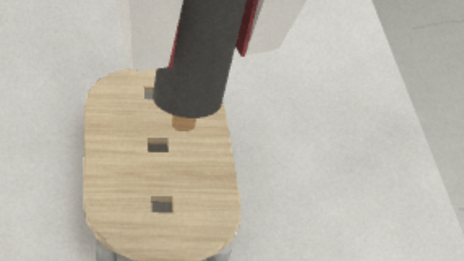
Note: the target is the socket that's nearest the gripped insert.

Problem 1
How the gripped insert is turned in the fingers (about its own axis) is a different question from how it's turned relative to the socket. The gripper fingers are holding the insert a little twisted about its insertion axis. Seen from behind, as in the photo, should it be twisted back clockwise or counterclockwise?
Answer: Counterclockwise

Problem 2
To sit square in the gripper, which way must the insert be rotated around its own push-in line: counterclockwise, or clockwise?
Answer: It must be rotated counterclockwise, by 20 degrees.

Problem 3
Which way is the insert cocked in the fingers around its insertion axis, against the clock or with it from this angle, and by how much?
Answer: With the clock, 20°

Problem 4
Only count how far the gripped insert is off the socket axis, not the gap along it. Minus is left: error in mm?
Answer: 1 mm

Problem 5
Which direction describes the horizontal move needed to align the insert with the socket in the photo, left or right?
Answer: Left

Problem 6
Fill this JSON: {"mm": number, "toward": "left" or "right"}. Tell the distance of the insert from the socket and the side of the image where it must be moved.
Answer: {"mm": 1, "toward": "left"}

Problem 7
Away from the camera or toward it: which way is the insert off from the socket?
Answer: toward

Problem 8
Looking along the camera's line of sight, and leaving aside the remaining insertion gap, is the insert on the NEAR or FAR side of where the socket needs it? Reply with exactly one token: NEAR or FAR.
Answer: NEAR

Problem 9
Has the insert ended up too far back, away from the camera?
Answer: No
